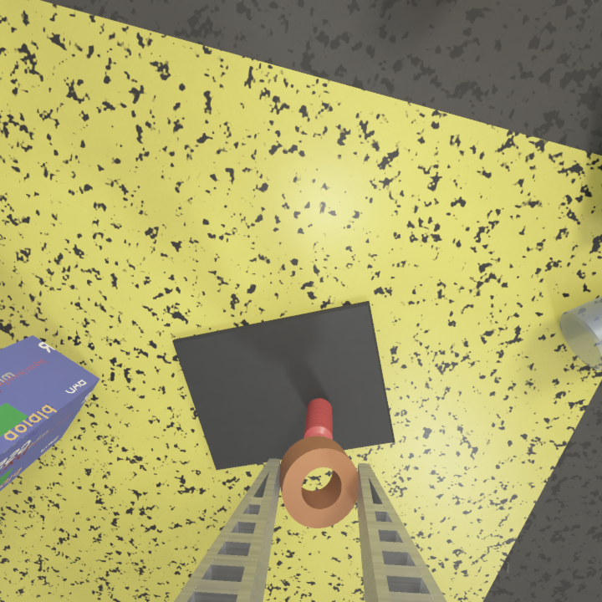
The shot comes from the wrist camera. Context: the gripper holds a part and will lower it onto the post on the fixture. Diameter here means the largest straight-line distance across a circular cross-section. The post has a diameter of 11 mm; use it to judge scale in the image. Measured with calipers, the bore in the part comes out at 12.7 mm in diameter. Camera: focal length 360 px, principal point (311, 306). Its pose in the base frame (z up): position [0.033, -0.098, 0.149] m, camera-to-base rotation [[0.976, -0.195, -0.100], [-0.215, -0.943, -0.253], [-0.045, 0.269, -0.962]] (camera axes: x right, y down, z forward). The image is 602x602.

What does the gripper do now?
Swing the part's tail end 13 deg to the left and 17 deg away from the viewer, pivoting on its leading end. Shift the part 1 mm to the right. Then slide it straight on.
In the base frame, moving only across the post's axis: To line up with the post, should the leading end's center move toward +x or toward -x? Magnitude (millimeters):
1 mm +x
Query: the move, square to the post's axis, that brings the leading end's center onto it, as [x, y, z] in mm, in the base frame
[0.9, 0.2, 0.0]
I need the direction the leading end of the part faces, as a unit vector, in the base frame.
[-0.29, -0.22, -0.93]
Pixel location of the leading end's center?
(314, 471)
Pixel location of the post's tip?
(318, 441)
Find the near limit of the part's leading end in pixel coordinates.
(313, 435)
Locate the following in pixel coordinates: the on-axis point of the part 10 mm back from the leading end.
(320, 485)
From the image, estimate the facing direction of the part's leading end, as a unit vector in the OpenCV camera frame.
[-0.19, 0.01, 0.98]
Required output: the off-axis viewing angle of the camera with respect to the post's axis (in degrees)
36
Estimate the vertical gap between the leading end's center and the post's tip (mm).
16
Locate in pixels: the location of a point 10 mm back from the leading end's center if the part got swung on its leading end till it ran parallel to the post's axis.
(313, 494)
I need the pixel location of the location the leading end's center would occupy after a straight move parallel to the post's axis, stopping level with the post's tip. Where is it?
(315, 442)
